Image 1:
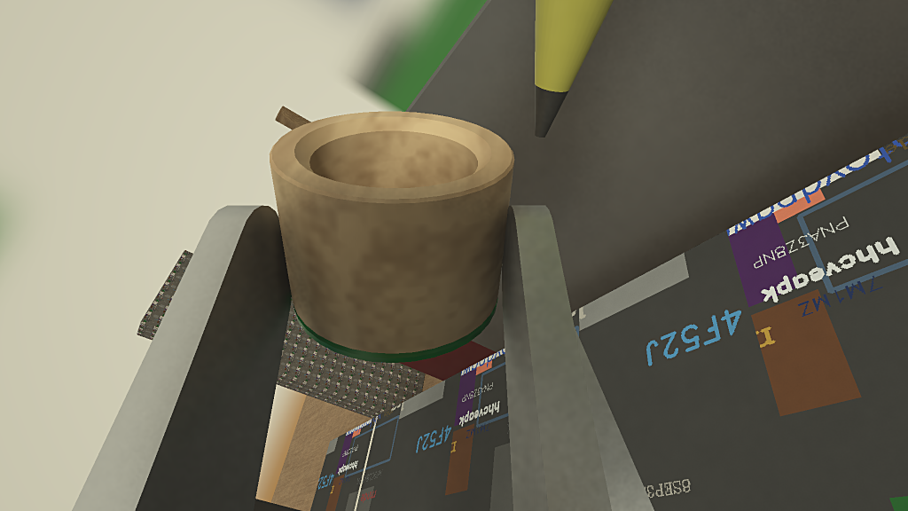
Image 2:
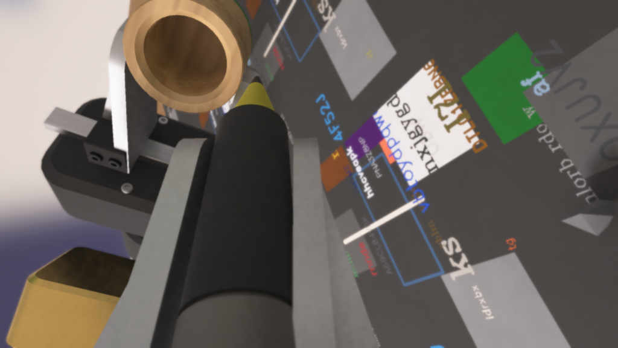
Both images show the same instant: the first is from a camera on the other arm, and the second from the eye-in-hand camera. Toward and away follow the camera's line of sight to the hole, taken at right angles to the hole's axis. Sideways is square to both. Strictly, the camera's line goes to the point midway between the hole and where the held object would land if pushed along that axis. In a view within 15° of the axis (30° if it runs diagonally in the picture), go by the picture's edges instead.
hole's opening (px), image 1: (395, 146)
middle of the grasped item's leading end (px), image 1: (539, 135)
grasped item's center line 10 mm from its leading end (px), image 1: (555, 70)
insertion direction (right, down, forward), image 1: [-0.05, 0.84, 0.54]
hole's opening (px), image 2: (184, 60)
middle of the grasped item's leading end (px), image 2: (256, 78)
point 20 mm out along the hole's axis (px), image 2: (164, 86)
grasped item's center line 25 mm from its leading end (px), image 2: (254, 121)
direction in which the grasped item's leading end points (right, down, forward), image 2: [-0.08, -0.67, 0.74]
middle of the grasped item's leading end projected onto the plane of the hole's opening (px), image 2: (257, 76)
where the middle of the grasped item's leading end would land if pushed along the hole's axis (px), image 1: (538, 144)

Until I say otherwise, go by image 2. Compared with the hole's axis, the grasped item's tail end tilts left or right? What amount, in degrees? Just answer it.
5.1° right

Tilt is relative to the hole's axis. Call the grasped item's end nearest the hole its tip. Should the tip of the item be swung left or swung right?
It should be swung right.

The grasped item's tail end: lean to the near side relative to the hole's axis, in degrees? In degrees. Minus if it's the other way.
-2.3

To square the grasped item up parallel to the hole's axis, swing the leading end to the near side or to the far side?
far side
